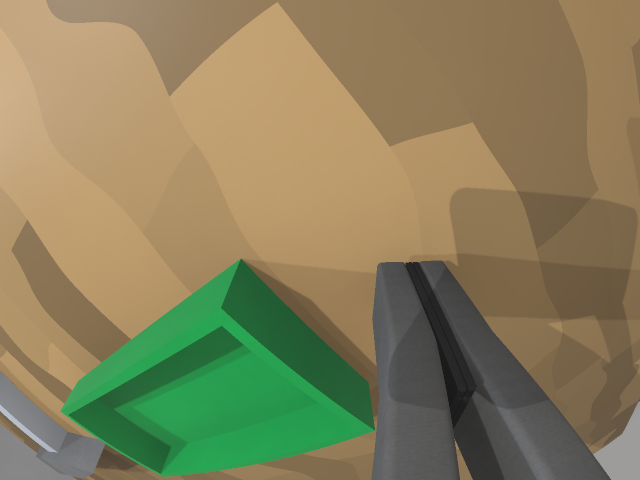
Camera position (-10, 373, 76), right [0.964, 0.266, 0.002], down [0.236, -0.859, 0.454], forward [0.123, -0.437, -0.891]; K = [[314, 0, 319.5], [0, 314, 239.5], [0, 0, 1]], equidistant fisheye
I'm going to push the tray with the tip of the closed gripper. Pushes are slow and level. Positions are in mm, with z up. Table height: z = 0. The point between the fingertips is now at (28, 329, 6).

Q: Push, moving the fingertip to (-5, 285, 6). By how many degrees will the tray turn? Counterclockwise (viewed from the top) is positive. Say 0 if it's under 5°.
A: 0
